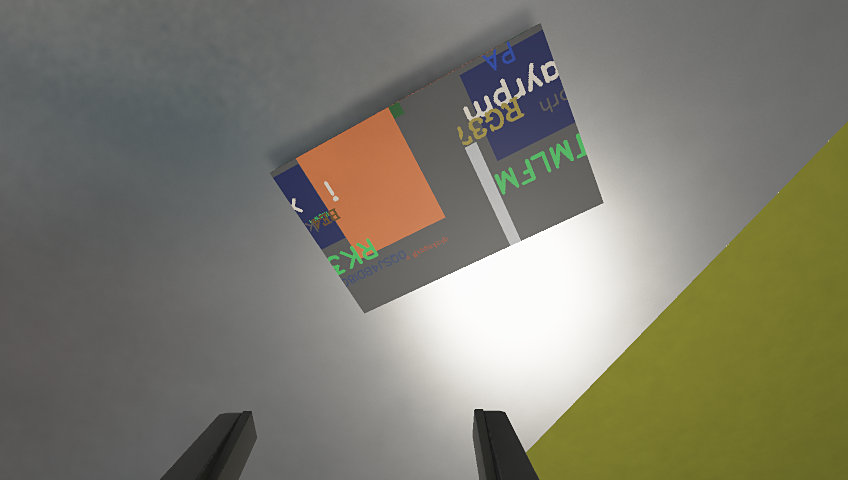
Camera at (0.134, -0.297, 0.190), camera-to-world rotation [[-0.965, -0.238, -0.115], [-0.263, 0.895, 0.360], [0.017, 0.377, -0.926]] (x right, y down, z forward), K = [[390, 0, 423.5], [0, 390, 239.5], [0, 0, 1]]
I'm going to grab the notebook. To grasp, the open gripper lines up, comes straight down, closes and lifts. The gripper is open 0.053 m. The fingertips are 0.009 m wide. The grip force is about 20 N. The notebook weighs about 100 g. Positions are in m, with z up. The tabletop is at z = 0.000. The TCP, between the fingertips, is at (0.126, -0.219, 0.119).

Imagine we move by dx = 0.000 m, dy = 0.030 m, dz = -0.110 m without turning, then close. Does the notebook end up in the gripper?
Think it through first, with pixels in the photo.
Open fingertips: (328, 296) and (428, 296)
Their height above the table: 0.009 m
Way in: clear.
The fingers overlap it by 0.003 m from their tips.
They meet a corner or a slope.
That's too steep for friction to hold.
Answer: No.
